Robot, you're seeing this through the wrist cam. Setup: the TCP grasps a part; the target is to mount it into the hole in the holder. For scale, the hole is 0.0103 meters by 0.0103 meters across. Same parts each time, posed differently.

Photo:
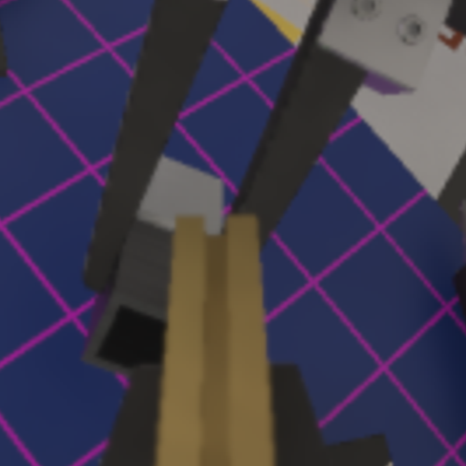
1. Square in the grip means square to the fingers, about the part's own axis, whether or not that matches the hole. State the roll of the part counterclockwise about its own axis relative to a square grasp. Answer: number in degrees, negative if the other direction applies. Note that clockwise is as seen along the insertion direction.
-0.5
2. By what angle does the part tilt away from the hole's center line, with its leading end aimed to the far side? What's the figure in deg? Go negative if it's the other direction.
-0.4
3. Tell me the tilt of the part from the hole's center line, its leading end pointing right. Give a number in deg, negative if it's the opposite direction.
-1.3
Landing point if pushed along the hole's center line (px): [217, 235]

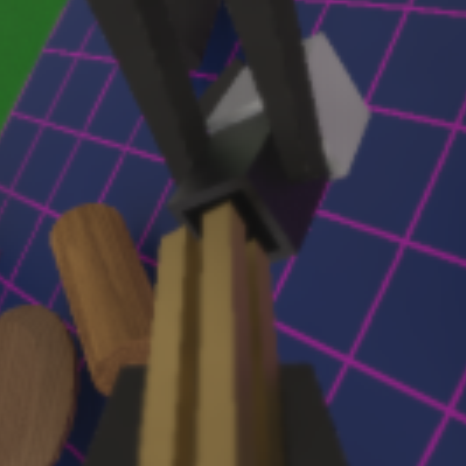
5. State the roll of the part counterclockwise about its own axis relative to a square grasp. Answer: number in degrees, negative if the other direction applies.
30.3
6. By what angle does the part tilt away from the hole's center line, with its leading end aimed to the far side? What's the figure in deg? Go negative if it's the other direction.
13.0
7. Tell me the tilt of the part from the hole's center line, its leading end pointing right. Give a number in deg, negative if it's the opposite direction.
-15.2
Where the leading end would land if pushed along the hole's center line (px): [234, 215]

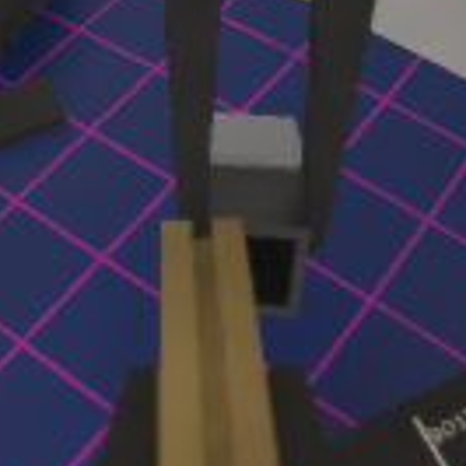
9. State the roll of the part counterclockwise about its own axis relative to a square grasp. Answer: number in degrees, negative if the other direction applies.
-0.1
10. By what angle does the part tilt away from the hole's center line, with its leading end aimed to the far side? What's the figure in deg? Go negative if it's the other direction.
-4.3
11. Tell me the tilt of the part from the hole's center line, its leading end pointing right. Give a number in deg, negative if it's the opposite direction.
-2.3
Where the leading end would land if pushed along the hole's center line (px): [201, 238]

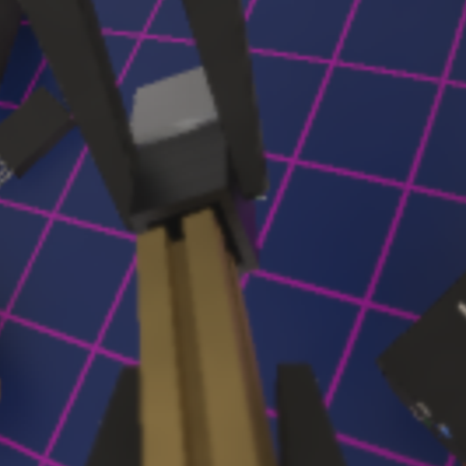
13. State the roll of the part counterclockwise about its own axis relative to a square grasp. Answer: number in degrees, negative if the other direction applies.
19.2
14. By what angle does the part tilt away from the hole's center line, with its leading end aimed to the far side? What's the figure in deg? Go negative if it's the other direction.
1.8
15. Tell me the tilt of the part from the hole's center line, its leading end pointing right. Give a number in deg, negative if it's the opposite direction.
-5.2
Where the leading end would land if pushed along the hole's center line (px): [188, 234]

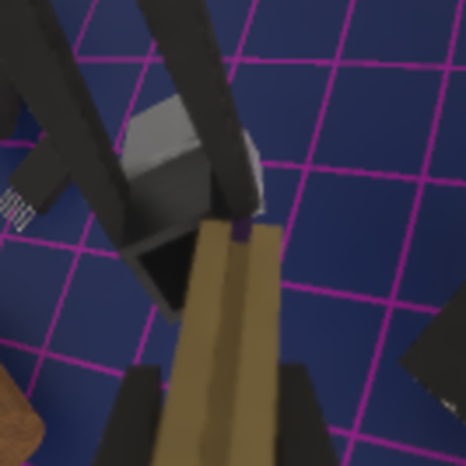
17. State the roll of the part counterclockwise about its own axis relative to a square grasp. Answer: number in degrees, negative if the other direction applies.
-3.8
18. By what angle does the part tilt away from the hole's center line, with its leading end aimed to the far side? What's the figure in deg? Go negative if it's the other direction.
2.7
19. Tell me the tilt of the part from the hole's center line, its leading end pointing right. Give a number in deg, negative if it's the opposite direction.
4.3
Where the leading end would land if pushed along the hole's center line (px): [239, 246]

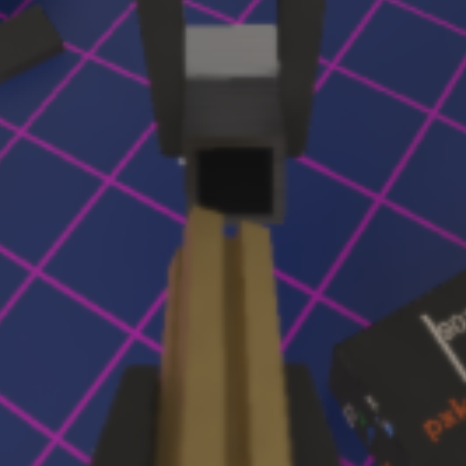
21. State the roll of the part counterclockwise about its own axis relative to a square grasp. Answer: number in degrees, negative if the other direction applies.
-20.6
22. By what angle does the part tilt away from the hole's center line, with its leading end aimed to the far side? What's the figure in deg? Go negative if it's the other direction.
0.0
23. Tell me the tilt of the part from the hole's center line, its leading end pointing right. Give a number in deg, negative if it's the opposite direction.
0.0
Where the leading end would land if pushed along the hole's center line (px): [217, 208]

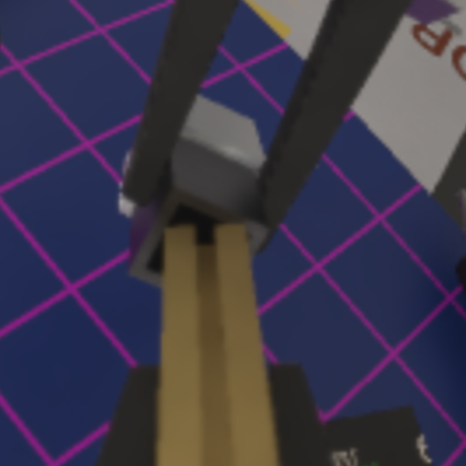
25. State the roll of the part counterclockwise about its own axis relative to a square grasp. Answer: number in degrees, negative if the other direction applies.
0.1
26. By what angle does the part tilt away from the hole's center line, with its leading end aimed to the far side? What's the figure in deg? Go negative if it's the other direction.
-1.8
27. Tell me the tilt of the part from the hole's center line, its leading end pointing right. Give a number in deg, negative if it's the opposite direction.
1.2
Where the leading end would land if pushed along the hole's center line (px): [205, 259]

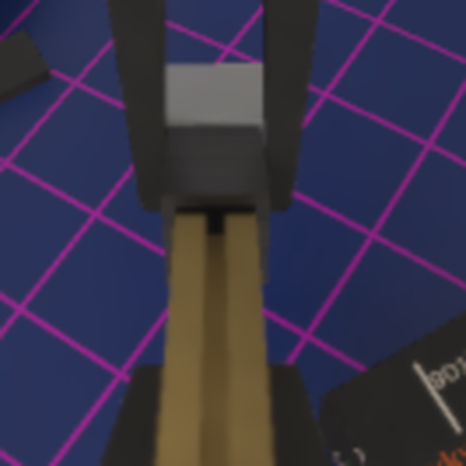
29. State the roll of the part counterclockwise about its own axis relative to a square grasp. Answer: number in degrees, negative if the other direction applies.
0.0
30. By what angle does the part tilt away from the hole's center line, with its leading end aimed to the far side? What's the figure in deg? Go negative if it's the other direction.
0.0
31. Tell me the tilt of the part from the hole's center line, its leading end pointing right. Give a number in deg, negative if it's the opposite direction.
0.0
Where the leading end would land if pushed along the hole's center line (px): [216, 240]
